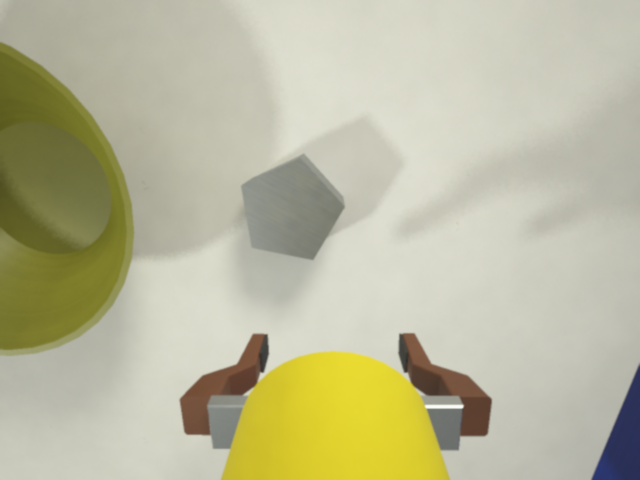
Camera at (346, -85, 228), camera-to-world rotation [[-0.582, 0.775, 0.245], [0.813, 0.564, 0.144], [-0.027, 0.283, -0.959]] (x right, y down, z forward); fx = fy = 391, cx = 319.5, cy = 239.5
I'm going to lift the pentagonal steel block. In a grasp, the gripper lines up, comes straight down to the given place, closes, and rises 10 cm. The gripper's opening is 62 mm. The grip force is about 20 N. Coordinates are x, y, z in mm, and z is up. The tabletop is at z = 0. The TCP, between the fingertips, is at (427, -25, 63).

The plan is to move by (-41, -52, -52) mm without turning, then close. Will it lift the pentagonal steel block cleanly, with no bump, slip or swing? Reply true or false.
true

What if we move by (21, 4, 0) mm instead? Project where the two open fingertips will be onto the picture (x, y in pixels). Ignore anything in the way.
(251, 378) and (377, 378)

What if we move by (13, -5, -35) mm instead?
(259, 322) and (367, 321)

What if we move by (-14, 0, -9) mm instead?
(286, 314) and (412, 313)

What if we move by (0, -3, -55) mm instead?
(277, 292) and (379, 292)
